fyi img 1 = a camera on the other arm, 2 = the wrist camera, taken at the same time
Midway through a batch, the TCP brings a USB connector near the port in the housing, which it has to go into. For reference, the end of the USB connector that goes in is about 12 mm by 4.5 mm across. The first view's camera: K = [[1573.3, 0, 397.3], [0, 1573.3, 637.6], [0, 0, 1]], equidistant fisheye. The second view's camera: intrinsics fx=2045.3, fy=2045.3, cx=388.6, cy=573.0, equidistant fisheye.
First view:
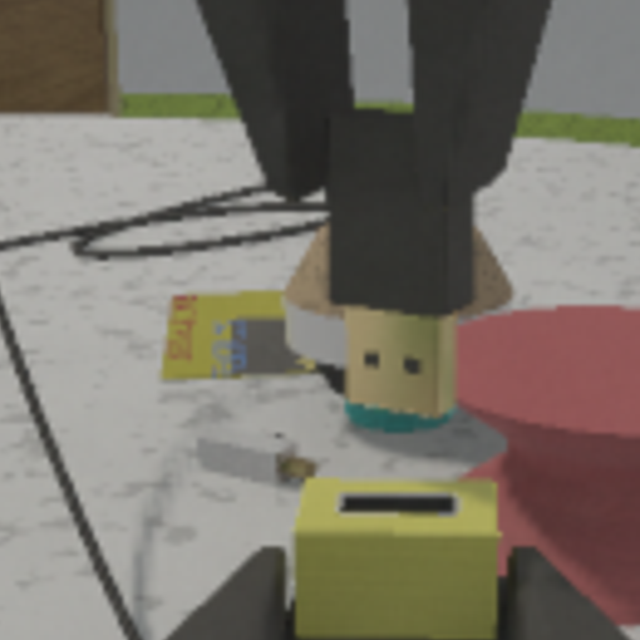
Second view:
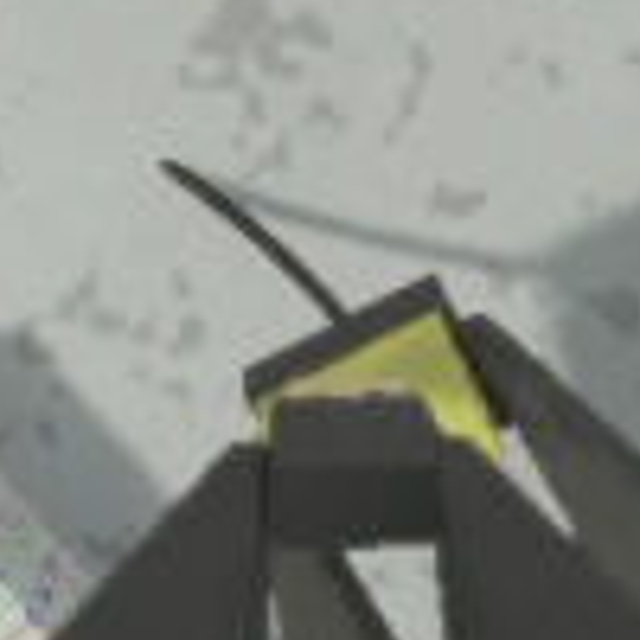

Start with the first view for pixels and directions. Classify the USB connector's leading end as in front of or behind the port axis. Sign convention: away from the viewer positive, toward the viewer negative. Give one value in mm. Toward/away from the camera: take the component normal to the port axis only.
9.2

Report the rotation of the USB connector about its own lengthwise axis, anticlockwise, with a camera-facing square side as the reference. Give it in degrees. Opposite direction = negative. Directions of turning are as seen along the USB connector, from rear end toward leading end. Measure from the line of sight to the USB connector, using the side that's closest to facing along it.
-28

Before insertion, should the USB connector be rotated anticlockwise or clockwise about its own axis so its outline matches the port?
Anticlockwise

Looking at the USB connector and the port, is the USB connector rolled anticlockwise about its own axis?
No
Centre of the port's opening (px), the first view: (398,504)
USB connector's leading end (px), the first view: (400,404)
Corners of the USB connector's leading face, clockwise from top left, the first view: (345,402), (365,392), (456,407), (438,418)
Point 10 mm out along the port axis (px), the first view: (397,420)
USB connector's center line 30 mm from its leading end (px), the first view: (400,145)
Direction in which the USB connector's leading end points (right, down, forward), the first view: [0.00, 0.89, 0.45]
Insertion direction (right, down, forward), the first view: [0.00, 0.87, 0.48]
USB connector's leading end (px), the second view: (346,400)
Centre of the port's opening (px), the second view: (384,449)
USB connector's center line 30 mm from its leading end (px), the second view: (352,494)
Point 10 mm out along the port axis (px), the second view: (389,481)
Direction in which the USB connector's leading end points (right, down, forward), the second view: [-0.04, -0.35, 0.93]
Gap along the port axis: 8.4 mm
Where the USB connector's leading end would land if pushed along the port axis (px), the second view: (344,376)
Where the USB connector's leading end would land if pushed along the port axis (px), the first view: (400,471)
